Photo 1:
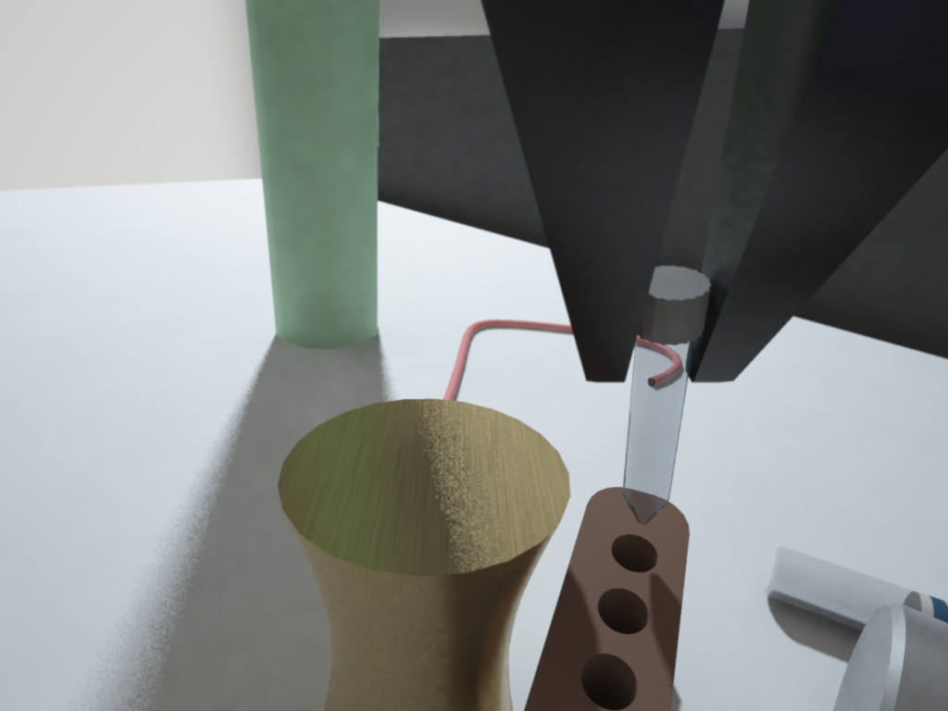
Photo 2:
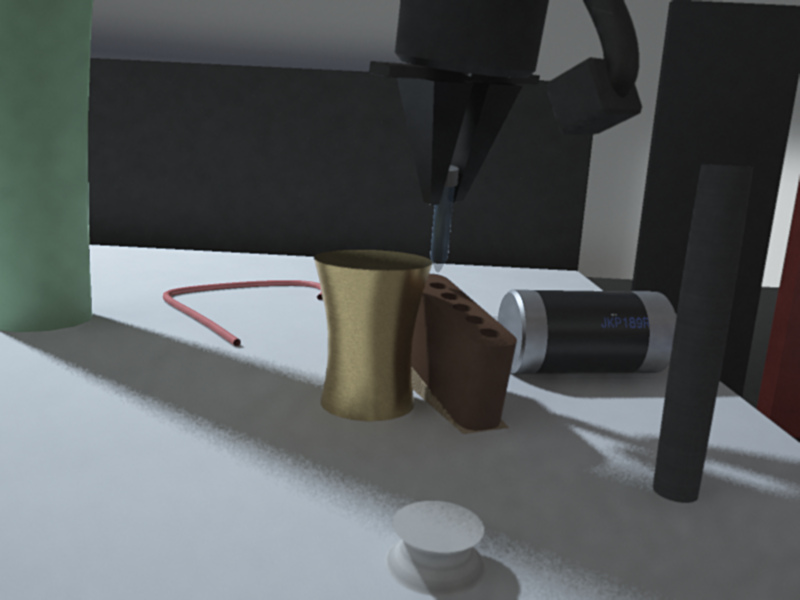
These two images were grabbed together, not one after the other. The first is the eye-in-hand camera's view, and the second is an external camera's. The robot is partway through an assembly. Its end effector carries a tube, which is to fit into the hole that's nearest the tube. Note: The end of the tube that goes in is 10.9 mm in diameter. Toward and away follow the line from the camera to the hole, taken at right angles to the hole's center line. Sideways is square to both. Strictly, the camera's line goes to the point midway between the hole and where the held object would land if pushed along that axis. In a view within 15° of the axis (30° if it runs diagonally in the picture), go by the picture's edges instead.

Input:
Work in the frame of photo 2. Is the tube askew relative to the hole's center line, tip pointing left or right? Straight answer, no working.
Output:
right
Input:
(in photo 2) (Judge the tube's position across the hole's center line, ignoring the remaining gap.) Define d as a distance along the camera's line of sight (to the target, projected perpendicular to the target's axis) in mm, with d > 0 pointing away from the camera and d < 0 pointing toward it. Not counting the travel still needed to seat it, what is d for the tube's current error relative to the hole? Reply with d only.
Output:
3.4
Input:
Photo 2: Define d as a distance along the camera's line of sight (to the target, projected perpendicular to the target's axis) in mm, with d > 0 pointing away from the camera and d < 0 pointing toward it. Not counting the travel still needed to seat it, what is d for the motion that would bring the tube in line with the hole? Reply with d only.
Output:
-3.4
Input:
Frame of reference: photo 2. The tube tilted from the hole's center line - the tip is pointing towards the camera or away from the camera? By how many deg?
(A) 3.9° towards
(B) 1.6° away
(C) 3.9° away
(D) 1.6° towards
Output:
C
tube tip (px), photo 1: [642, 520]
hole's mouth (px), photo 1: [634, 552]
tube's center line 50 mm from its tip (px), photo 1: [662, 354]
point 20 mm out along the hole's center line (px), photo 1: [647, 498]
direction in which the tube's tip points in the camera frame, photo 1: [0.09, 0.82, 0.57]
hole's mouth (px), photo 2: [438, 285]
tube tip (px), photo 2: [437, 271]
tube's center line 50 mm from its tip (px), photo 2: [444, 194]
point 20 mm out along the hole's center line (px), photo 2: [442, 255]
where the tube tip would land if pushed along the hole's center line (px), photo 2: [435, 283]
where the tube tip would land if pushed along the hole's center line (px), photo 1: [637, 541]
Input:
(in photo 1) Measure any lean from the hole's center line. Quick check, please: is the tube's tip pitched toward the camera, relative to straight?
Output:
No
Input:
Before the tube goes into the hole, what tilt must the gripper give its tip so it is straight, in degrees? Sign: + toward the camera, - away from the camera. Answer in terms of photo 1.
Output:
+2.2°
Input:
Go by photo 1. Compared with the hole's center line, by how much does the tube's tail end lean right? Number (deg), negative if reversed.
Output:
-4.4
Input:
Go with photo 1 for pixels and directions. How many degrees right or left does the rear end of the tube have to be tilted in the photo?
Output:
4.4° right.
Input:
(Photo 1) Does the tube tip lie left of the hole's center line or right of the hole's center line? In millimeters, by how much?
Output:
0.0 mm
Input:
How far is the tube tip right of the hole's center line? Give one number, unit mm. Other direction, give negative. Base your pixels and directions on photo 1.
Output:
0.0
